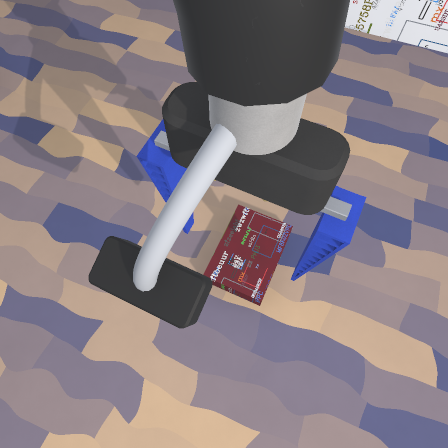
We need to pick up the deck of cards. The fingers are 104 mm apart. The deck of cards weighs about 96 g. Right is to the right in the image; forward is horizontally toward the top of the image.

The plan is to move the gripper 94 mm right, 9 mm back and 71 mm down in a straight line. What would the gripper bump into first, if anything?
The deck of cards
